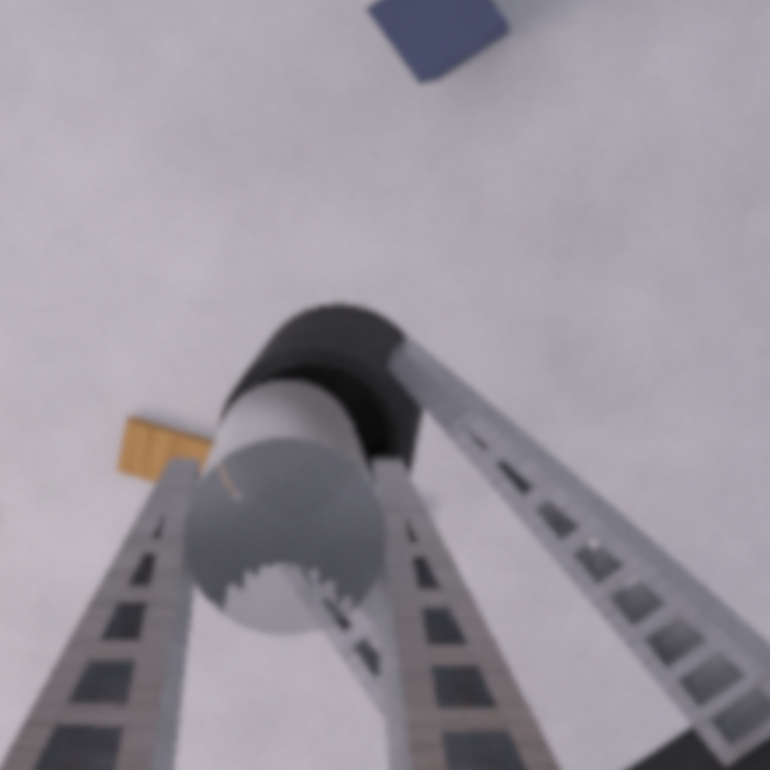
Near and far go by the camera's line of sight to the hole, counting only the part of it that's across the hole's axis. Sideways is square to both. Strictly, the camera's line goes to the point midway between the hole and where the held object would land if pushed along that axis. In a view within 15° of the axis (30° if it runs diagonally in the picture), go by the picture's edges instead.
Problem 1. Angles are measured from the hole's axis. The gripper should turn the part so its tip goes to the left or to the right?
So the tip goes to the right.
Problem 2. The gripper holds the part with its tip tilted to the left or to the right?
The tip is tilted to the left.
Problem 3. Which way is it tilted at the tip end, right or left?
left
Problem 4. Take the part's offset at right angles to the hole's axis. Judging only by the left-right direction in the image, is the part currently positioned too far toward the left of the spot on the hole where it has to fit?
Yes
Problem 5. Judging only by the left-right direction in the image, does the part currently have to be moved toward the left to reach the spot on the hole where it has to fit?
No
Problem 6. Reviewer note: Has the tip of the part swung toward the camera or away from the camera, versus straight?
The tip has swung 14° away from the camera.
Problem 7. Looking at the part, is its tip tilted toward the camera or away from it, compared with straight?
away
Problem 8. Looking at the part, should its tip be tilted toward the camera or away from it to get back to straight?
toward
